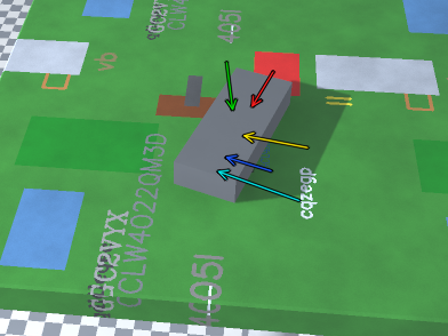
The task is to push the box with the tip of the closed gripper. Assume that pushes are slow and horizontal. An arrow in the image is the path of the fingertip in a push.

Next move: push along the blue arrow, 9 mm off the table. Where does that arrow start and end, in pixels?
From (271, 170) to (226, 157)

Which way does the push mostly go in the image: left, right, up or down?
left

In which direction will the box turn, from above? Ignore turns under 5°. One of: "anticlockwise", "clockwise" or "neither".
clockwise
